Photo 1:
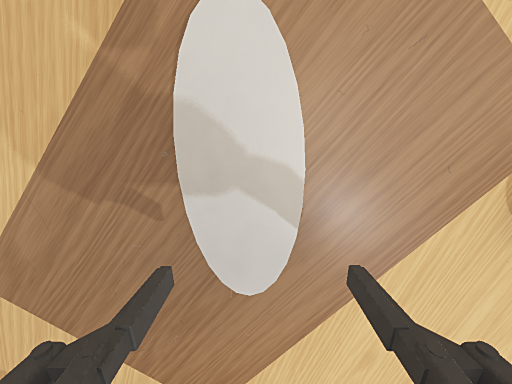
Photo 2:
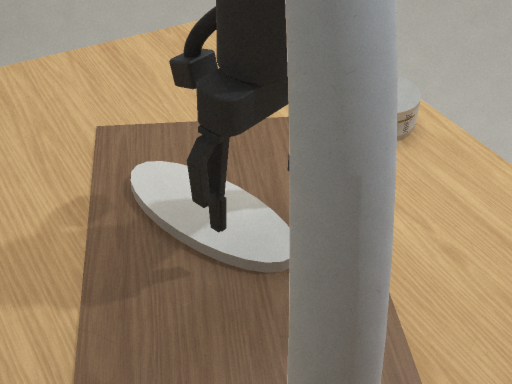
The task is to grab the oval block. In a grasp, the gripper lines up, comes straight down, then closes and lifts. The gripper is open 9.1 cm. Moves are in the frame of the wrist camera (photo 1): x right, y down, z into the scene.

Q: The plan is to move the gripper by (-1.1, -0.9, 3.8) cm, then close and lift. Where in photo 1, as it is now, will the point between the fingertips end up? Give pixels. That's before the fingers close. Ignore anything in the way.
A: (243, 239)

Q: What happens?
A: It's held firmly, and lifts cleanly.

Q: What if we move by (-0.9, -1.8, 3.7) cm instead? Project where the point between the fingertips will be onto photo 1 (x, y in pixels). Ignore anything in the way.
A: (246, 227)

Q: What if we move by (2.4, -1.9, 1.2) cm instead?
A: (299, 233)

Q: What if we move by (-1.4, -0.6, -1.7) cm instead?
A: (227, 279)

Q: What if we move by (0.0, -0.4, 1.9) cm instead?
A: (259, 255)

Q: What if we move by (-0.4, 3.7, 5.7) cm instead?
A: (253, 288)
